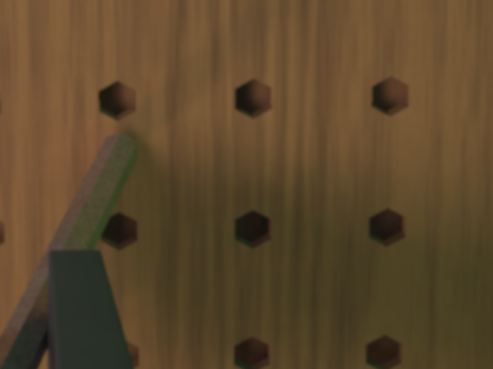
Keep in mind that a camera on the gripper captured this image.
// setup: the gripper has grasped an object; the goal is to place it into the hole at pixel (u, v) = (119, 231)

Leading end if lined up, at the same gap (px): (119, 234)
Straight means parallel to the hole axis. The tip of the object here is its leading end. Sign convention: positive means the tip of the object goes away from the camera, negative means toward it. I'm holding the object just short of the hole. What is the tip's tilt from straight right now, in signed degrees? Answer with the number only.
-3
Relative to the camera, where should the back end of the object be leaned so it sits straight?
Toward the camera
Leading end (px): (122, 147)
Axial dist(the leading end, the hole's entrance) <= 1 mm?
Yes
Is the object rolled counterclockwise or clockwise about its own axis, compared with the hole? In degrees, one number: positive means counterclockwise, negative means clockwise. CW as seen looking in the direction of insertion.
-2
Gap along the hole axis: 1 mm
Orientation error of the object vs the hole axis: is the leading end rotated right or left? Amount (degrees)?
Right, 18°
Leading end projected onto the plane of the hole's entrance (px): (121, 144)
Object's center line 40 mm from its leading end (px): (20, 349)
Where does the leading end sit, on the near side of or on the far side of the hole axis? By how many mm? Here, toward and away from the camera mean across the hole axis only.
Near side, 12 mm
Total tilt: 18°
